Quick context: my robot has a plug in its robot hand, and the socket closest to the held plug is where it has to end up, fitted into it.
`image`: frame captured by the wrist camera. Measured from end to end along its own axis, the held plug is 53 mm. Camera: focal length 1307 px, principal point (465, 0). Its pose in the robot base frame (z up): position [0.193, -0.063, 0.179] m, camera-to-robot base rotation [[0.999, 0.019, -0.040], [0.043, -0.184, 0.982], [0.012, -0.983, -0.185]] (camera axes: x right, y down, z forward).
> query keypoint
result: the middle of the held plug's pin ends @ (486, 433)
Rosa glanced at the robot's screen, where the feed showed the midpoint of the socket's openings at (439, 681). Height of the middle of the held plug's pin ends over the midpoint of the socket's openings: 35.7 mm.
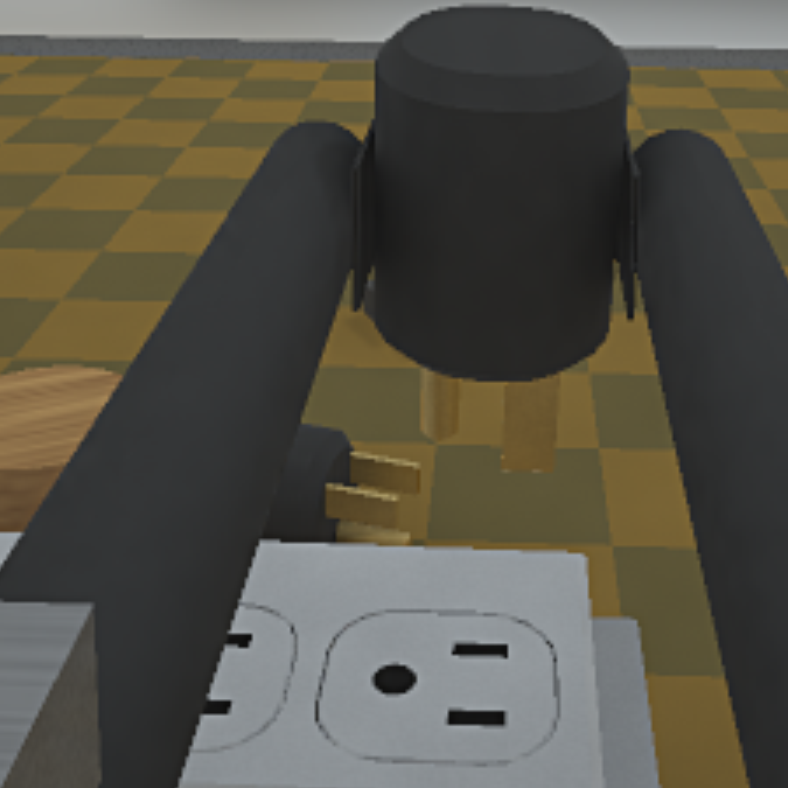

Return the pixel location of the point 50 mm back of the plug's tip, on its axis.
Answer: (502, 61)
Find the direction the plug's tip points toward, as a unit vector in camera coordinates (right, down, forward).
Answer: [-0.03, 0.94, 0.33]
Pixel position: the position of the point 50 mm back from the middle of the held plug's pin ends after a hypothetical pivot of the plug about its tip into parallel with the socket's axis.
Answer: (492, 41)
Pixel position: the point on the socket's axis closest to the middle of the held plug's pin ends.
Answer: (441, 428)
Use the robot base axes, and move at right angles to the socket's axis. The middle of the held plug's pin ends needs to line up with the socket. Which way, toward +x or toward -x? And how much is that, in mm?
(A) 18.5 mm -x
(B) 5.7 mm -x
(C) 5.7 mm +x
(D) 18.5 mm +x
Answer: B
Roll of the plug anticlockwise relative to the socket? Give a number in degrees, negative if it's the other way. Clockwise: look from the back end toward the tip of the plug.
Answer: 0
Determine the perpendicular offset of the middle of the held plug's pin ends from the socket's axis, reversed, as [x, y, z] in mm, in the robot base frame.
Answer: [-5.7, 0.7, 0.0]
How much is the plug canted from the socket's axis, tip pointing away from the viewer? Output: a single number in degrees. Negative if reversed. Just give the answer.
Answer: +9
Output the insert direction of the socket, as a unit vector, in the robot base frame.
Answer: [0.00, 0.00, -1.00]
